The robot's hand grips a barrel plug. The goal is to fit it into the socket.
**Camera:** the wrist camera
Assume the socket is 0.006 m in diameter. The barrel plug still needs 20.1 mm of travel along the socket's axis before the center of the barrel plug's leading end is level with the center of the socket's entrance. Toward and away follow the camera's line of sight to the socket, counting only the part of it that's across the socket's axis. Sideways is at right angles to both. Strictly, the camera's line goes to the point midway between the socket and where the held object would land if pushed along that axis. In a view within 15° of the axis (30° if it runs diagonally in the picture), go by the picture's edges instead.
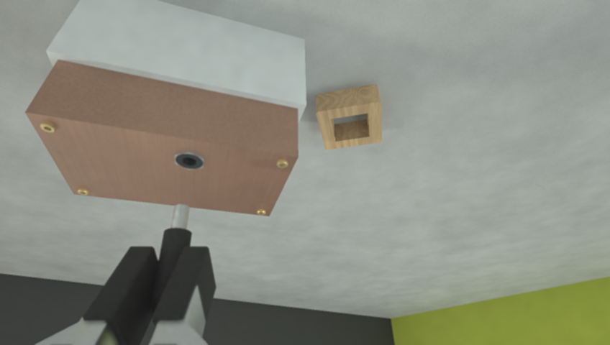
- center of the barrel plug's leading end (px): [182, 205]
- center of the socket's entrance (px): [189, 161]
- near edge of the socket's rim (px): [190, 157]
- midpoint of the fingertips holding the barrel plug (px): [175, 267]
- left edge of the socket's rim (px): [181, 160]
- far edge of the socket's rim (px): [188, 165]
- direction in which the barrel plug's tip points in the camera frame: [-0.07, -0.84, 0.55]
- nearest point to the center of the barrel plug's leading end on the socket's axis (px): [179, 205]
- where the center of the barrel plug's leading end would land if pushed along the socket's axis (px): [191, 162]

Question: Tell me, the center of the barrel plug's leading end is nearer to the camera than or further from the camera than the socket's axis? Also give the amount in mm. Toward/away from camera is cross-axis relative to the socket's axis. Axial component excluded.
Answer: 0 mm

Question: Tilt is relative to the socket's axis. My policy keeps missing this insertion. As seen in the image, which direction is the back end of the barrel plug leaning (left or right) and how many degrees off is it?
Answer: Right, 2.6 degrees
